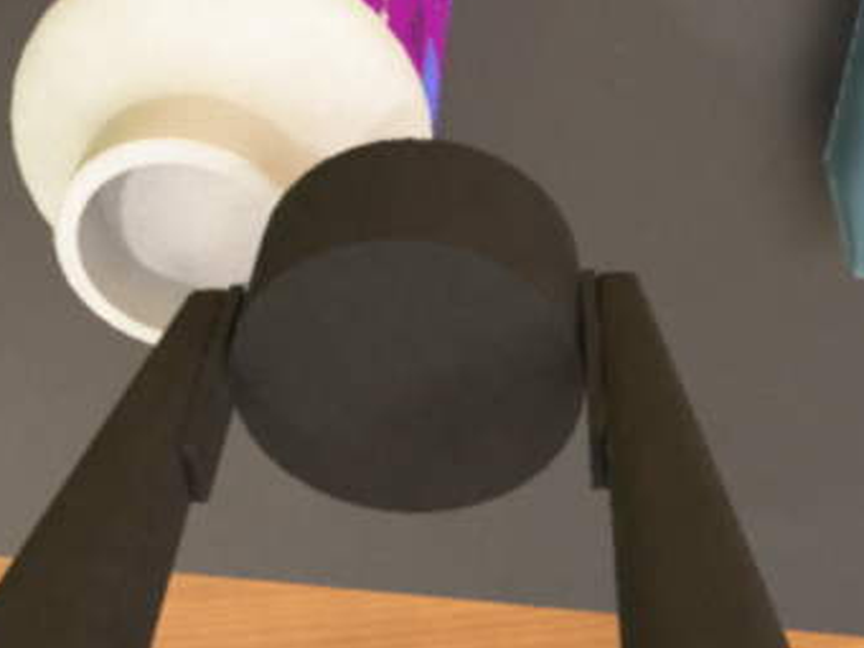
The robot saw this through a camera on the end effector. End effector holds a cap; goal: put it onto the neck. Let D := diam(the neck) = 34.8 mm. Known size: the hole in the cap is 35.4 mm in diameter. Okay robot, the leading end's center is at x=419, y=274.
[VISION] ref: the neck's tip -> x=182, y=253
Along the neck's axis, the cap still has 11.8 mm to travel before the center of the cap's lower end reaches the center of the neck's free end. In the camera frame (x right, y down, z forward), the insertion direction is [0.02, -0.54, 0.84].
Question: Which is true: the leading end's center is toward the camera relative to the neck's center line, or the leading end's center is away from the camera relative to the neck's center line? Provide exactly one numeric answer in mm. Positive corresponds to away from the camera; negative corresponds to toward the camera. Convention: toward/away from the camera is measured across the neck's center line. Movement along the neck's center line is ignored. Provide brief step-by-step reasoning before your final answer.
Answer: Leading end at x=419, y=274, neck at x=182, y=253
Gap along the axis ≈ 11.8 mm
Pushed straight on, it lands at x=425, y=223
Its miss has a component of 86.9 px toward the camera
Scale that way ≈ 6.15 px/mm
Offset = 86.9 / 6.15 = 14.1 mm
Answer: -14.1
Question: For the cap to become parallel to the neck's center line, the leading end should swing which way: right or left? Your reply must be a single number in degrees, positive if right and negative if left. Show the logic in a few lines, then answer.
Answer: Leading end at x=419, y=274
20 mm back along its center line: x=407, y=378
If it were straight, that would be at x=407, y=376
The difference has a component of 0.9 px right
At about 8.81 px/mm, that's 0.9 / 8.81 = 0.1 mm
Its back end leans asin(0.1 / 20) = 0° that way
Answer: 0
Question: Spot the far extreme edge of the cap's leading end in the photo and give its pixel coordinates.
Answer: x=382, y=390
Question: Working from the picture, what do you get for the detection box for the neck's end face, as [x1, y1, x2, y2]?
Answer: [58, 146, 305, 350]
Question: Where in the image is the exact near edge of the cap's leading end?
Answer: x=461, y=142
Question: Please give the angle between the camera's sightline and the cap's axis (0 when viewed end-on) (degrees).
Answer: 36°
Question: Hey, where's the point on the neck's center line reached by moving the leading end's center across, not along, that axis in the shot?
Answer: x=162, y=305
